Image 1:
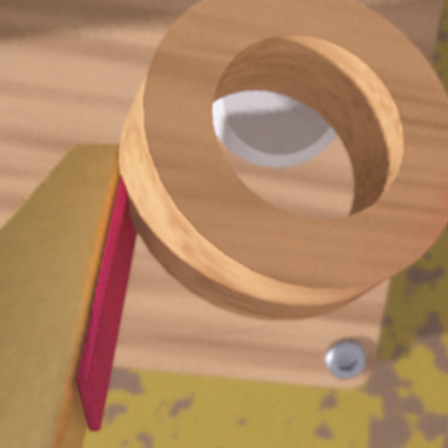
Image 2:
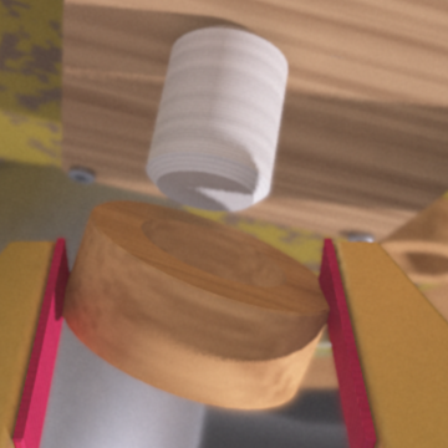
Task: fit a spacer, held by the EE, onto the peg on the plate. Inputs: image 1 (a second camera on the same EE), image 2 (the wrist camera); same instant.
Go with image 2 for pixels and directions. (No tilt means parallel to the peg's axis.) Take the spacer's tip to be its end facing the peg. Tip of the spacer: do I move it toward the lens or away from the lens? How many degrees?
Away from the lens, 34°
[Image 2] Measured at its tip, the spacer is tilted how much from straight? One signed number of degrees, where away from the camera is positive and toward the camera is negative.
-34°
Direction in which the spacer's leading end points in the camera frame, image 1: [-0.34, 0.43, 0.83]
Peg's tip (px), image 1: (281, 97)
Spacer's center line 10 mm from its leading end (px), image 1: (300, 136)
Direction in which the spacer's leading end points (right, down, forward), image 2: [0.34, -0.91, -0.23]
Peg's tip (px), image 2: (205, 192)
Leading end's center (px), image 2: (214, 251)
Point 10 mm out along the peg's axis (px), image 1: (295, 107)
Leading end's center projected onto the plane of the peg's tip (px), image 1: (257, 154)
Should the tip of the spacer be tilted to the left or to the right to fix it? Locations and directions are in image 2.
The tip should be tilted to the left.
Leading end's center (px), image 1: (270, 171)
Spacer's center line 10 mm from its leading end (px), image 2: (189, 315)
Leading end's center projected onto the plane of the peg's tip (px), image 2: (227, 176)
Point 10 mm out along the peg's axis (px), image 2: (193, 254)
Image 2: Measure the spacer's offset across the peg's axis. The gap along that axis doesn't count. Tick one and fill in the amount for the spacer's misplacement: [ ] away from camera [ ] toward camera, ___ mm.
Toward camera, 7 mm
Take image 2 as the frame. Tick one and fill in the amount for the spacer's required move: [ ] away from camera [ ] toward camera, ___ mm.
Away from camera, 7 mm
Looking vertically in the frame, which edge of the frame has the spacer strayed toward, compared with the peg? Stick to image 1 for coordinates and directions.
The bottom edge
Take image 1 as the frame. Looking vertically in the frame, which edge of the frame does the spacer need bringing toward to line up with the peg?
The top edge
